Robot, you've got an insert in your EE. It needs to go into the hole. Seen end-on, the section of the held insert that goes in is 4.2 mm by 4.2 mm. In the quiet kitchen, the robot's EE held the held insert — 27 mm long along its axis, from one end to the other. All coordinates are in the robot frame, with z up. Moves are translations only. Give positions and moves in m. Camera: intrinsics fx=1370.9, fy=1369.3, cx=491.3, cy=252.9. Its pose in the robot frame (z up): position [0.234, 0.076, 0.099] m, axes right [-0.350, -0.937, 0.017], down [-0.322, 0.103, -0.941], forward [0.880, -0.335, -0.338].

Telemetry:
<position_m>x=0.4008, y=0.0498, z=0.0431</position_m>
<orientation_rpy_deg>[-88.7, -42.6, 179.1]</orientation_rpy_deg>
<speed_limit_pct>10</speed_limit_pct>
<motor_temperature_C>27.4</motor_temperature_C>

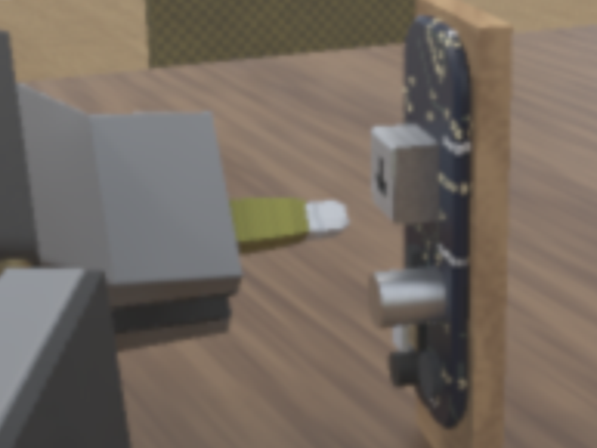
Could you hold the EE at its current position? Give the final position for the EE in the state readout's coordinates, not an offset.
x=0.4008, y=0.0498, z=0.0431
